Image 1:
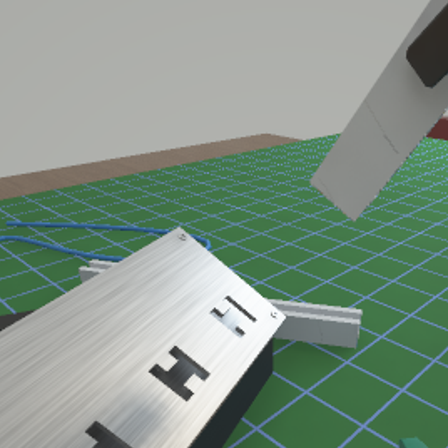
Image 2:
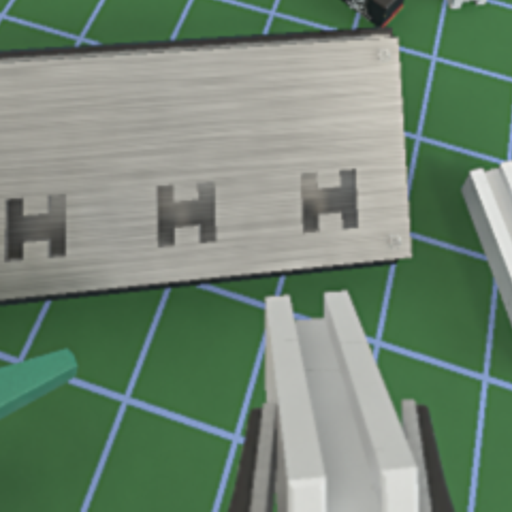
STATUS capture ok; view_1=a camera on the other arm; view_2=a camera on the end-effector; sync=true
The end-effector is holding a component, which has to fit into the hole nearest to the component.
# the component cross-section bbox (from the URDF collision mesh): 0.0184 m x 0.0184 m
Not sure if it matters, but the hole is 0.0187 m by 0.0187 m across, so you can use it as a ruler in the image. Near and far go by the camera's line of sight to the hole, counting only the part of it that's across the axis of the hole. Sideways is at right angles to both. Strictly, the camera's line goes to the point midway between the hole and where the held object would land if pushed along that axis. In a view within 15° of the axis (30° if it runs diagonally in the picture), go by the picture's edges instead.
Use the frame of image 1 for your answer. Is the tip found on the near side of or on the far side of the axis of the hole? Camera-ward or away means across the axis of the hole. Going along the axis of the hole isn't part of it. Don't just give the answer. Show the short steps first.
Image 1: tip at (339, 196), hole at (234, 316)
Image 2: tip at (306, 337), hole at (329, 200)
Let g be the gap along the axis, d the offset away from image 1's camera, and s the offset to the right in image 1
s ≈ 4.3 mm
In image 1 it looks 51.9 mm out along the axis: 0.75 g + 0.66 d - 0.01 s = 51.9
In image 2 it looks -16.2 mm across the axis (right is positive): 0.96 d - 0.3 s = -16.2
Solving: g = 82.9 mm, d = -15.5 mm
Answer: Near side
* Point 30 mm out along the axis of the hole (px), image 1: (265, 274)
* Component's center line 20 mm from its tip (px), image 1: (380, 141)
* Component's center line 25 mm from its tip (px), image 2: (319, 395)
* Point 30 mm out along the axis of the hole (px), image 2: (341, 230)
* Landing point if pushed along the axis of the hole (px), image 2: (284, 221)
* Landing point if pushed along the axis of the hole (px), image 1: (227, 339)
